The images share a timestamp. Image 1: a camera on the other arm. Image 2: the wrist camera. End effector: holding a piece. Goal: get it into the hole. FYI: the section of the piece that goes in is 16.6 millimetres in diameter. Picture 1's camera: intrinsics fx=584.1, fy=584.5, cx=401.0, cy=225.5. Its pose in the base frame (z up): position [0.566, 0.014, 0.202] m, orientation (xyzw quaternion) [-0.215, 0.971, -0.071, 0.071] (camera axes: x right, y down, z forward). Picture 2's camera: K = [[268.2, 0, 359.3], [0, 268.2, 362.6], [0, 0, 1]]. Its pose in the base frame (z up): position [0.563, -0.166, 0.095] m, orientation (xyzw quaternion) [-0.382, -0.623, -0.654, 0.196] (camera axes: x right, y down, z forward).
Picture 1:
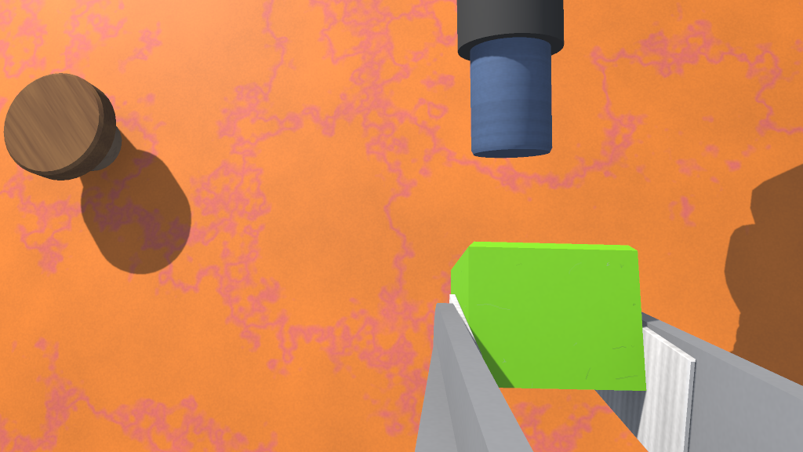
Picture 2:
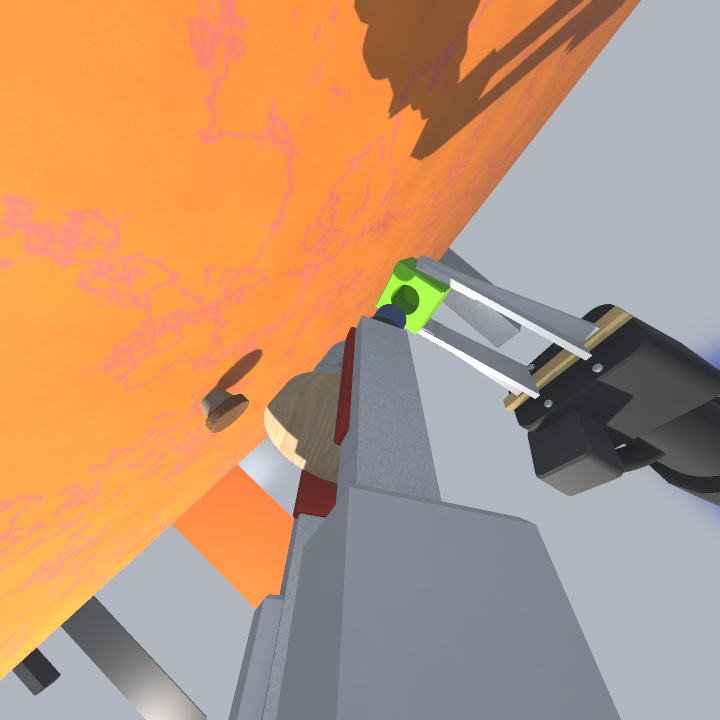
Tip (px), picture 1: [511, 153]
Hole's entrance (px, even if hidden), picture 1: [528, 256]
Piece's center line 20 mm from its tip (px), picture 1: [510, 58]
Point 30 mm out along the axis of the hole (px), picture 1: [524, 119]
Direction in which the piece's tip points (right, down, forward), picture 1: [0.01, 1.00, 0.00]
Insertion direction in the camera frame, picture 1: [-0.02, 0.98, -0.21]
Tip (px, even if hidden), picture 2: [391, 318]
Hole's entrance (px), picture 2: [404, 300]
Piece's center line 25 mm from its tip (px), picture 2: [377, 341]
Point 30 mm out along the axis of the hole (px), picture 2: [382, 313]
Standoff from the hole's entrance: 21.2 mm
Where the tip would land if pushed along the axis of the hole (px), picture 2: [405, 308]
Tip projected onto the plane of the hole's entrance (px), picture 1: [513, 253]
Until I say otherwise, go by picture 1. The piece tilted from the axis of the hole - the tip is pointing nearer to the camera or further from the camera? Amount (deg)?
12.4° further
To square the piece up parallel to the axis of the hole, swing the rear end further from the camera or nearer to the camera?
Further
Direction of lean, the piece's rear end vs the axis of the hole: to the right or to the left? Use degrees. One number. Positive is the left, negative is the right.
-0.4
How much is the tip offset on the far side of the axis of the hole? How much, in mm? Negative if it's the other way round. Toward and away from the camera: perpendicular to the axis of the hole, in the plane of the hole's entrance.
-3.6
